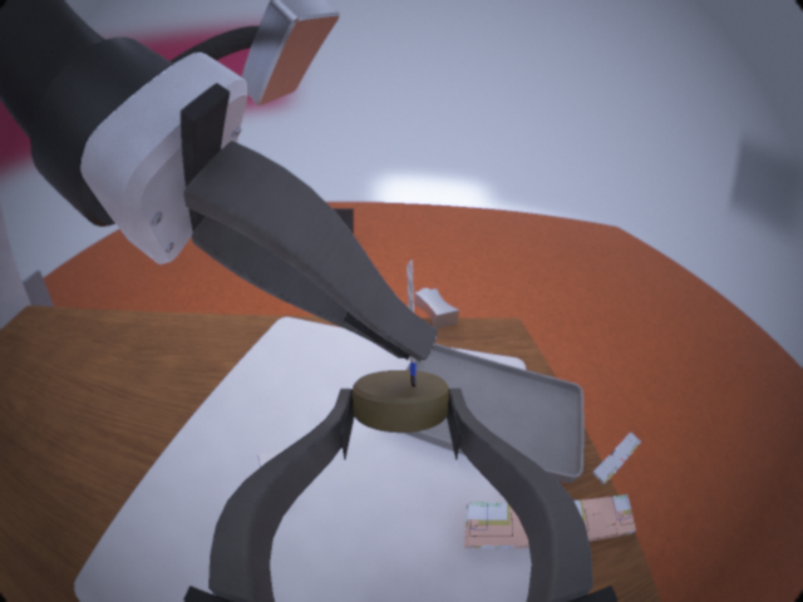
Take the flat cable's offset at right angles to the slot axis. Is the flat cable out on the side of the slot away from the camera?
No
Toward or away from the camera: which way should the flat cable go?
Away from the camera
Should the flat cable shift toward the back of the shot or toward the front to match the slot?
Toward the back
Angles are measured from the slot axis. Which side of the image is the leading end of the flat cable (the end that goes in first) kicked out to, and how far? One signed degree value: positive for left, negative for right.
-2°
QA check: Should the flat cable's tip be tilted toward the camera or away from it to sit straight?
The tip should be tilted 13° away from the camera.
